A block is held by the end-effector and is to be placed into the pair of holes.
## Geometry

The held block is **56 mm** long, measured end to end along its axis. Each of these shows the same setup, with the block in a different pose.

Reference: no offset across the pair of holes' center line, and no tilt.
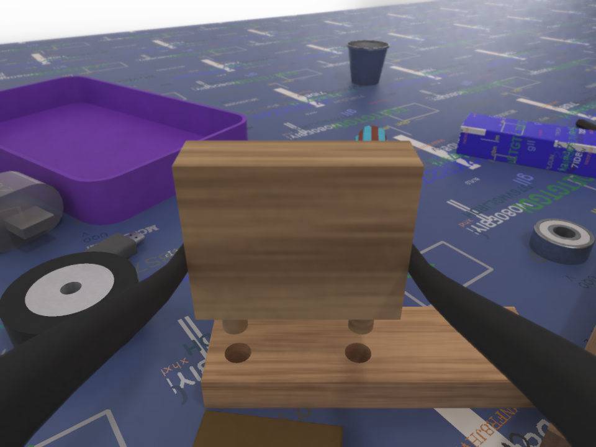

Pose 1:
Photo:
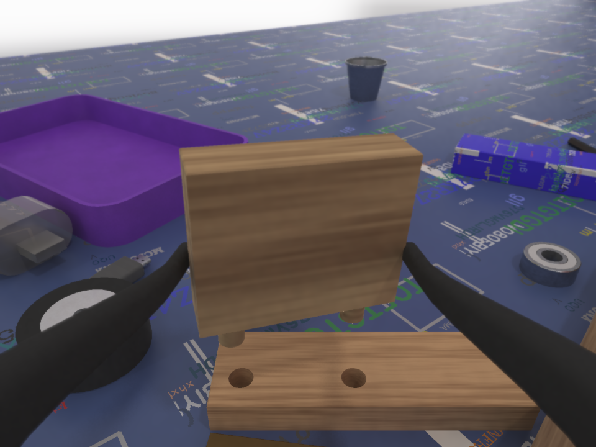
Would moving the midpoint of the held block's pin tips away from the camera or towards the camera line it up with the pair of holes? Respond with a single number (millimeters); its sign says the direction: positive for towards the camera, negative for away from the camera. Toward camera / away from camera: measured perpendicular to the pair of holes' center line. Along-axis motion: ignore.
-2.9
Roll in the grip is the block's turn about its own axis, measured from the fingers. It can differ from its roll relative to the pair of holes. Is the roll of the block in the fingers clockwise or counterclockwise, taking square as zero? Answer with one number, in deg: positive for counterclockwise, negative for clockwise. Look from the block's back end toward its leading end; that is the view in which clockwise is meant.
18

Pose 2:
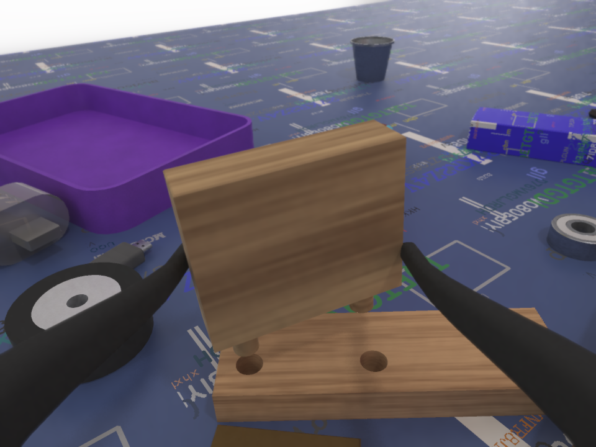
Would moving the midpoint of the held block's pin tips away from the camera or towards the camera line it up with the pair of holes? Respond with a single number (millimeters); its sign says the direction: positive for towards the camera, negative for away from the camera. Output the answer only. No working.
5.1
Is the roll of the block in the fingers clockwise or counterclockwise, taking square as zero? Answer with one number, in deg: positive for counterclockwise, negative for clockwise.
22

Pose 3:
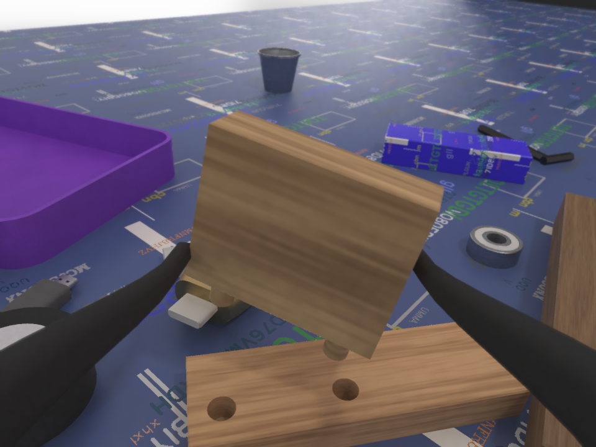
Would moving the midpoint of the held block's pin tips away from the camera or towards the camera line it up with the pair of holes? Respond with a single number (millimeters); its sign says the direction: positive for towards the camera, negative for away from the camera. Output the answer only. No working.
11.8
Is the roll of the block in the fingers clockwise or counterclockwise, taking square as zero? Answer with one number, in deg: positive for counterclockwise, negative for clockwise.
-20

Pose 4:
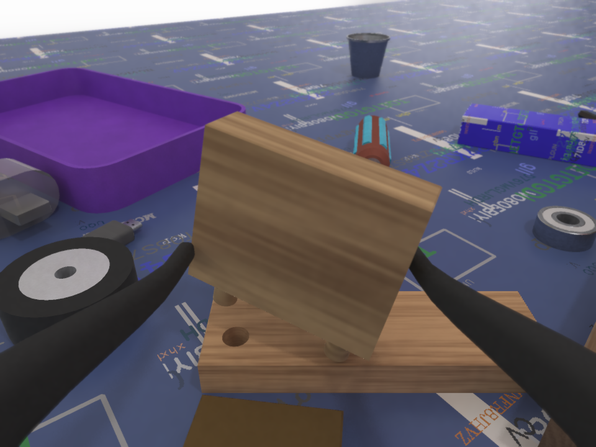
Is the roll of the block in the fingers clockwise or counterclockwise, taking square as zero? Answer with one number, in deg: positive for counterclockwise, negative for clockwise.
-24

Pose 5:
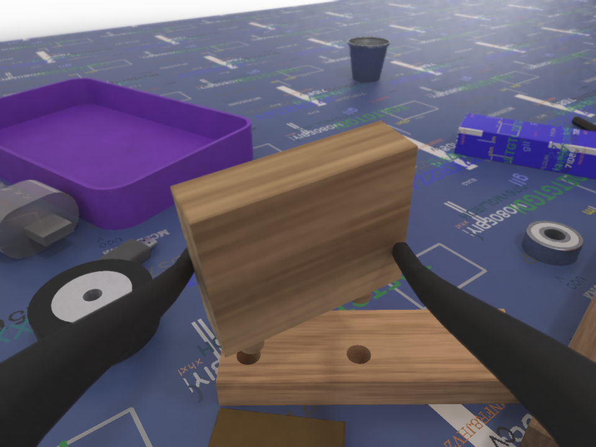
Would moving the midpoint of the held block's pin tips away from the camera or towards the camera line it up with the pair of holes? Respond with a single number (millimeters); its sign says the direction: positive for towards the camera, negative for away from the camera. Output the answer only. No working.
-4.5
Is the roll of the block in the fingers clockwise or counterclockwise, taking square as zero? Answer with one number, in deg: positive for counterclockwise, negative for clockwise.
27

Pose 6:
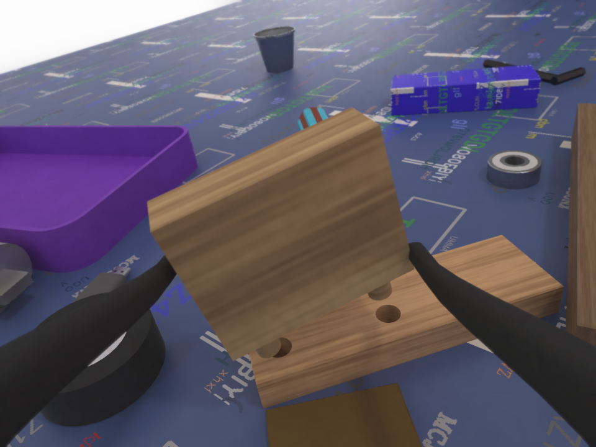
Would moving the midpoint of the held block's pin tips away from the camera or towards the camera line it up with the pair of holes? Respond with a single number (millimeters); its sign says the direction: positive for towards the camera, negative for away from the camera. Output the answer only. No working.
-5.5
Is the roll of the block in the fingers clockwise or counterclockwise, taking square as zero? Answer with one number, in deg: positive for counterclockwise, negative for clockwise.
19

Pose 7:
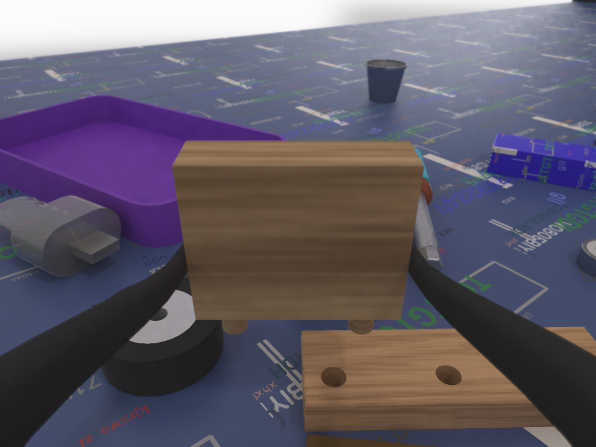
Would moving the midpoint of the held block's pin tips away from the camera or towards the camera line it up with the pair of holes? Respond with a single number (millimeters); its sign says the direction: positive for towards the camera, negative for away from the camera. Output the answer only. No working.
-5.0
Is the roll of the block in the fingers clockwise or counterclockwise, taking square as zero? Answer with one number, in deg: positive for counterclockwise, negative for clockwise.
0
